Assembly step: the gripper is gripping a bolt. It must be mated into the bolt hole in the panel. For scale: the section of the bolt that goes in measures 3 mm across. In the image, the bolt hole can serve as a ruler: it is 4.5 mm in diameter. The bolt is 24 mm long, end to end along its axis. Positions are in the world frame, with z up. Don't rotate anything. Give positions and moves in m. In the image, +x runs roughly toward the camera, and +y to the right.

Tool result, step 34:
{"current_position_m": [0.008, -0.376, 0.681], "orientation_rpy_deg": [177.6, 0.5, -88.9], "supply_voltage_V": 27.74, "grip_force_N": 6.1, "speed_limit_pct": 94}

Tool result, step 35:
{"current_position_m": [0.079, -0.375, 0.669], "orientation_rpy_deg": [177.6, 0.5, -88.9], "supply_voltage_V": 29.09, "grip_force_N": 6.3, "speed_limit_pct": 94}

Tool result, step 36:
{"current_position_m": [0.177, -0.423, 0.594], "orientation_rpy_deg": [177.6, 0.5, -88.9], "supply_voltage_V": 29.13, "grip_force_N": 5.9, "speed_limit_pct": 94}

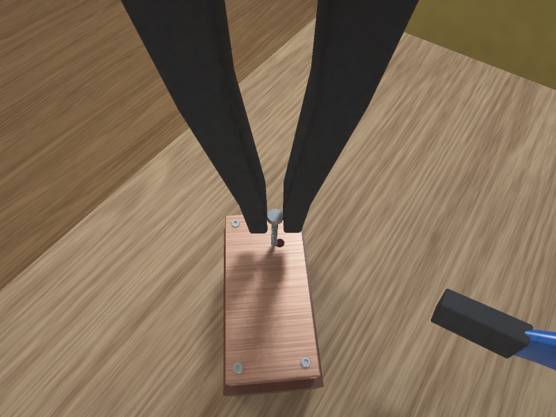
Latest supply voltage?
29.13 V
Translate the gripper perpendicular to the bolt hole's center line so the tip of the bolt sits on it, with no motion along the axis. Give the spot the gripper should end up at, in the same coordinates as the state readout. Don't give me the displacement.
[0.175, -0.420, 0.594]
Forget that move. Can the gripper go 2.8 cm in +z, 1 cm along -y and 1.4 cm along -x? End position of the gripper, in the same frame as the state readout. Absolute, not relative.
[0.163, -0.433, 0.622]
